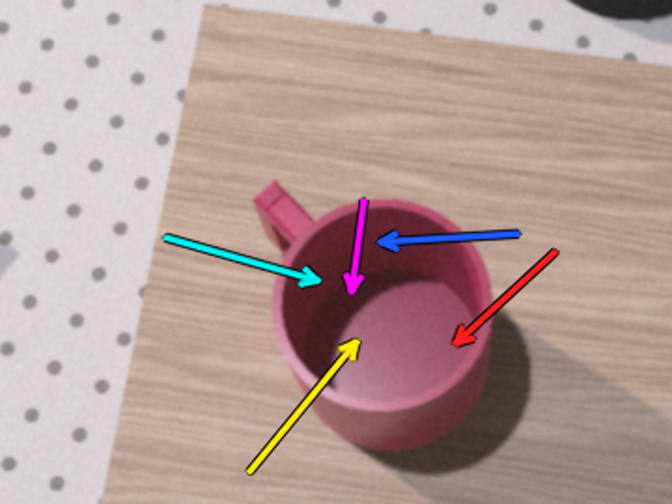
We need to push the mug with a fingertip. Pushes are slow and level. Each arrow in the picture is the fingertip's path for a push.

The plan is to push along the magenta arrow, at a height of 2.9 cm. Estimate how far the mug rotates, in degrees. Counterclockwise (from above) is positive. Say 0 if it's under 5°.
23
